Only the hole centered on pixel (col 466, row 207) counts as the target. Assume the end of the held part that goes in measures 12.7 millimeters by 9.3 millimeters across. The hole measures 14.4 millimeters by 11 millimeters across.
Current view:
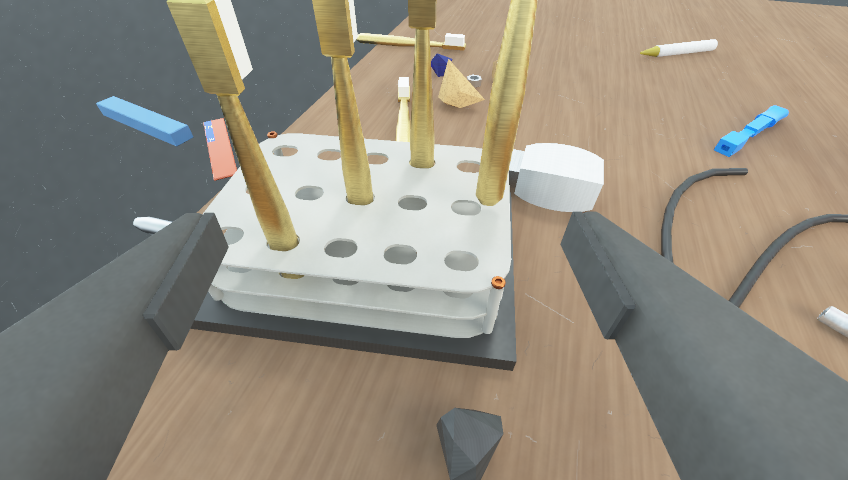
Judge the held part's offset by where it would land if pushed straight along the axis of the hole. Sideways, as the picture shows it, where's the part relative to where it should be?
Too far right

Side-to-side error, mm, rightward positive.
10 mm

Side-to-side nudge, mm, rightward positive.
-10 mm

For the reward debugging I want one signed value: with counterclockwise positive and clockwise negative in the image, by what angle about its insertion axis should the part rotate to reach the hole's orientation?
-6.5°

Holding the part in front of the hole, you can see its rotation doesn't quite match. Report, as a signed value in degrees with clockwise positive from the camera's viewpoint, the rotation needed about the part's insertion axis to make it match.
+6.5 degrees

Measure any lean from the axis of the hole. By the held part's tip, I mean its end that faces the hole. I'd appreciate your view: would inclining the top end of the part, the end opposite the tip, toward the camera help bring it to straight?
Yes

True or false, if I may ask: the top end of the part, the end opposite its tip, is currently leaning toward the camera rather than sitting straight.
False

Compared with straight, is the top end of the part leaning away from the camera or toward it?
Away
